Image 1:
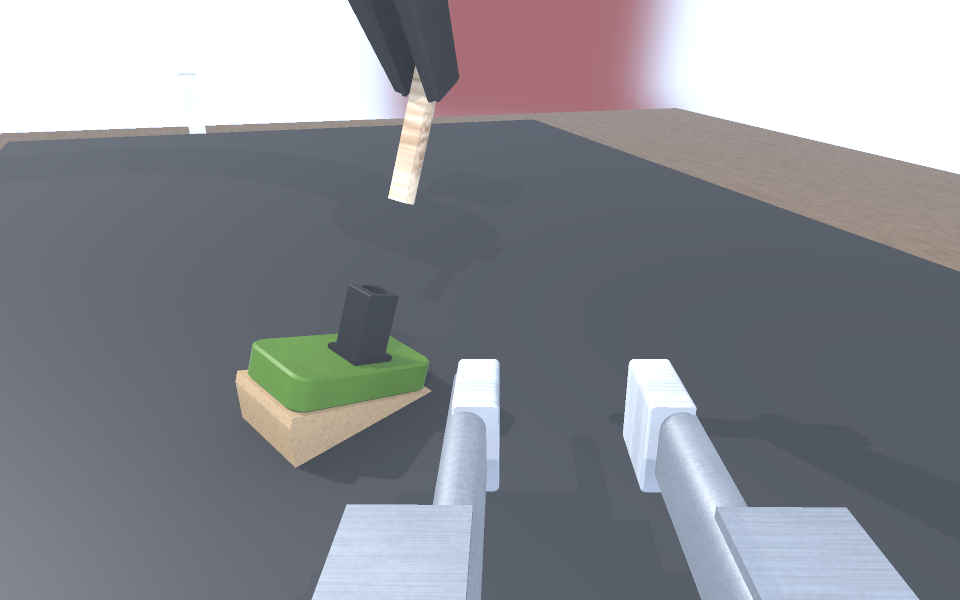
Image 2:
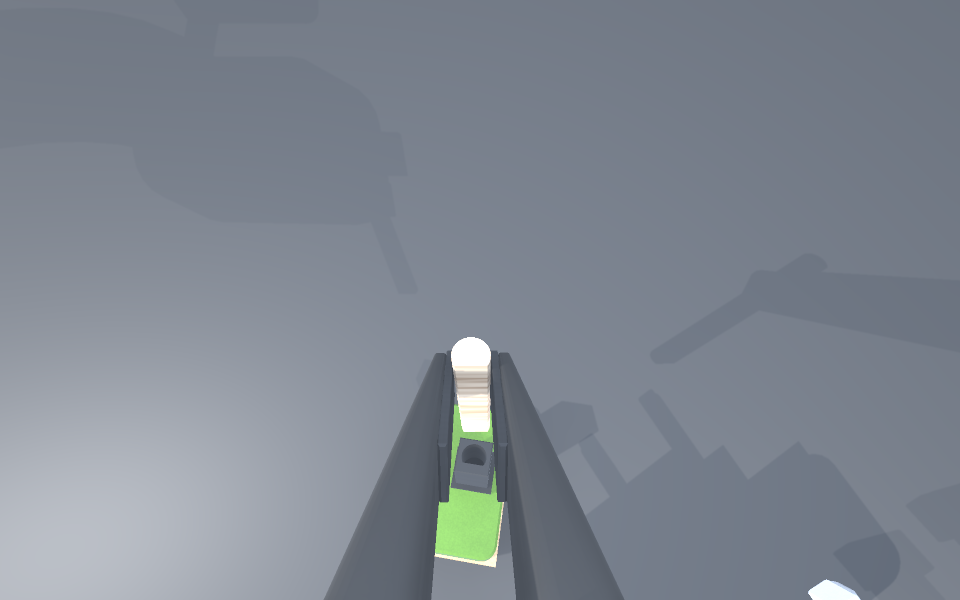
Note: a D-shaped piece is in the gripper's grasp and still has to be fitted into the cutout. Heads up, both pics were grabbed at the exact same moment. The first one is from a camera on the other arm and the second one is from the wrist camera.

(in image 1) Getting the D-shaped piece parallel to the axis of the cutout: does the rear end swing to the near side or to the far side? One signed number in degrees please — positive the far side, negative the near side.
-1

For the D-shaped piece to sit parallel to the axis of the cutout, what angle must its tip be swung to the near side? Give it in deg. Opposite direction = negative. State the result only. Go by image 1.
-1

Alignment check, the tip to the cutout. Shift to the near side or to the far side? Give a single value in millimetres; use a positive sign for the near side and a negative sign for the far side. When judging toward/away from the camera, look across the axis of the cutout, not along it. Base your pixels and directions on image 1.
2

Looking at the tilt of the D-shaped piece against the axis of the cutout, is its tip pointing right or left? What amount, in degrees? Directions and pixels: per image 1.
right, 1 degree

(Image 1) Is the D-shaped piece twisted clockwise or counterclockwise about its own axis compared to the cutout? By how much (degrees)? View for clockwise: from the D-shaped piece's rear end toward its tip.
counterclockwise, 10 degrees

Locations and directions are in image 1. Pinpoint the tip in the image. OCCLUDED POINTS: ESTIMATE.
(401, 201)

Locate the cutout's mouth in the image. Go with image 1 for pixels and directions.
(374, 289)

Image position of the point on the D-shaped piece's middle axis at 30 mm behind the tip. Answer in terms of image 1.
(418, 119)

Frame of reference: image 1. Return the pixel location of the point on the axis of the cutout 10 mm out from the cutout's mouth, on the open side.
(379, 264)

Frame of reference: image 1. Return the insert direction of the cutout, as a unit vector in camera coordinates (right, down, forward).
[-0.26, 0.94, 0.22]

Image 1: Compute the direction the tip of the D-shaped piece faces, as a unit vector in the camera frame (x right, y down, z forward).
[-0.24, 0.95, 0.21]

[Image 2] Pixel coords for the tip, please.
(475, 423)

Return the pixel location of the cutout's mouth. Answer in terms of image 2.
(474, 456)

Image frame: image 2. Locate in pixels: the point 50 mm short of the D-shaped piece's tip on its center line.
(471, 368)

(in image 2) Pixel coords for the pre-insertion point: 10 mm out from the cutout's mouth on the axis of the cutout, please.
(474, 450)

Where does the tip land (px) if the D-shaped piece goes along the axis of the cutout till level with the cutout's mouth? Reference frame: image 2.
(475, 448)

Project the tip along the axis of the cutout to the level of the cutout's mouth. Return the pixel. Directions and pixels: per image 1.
(380, 289)

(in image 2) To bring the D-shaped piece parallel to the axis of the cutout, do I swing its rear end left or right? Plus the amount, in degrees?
right, 1 degree
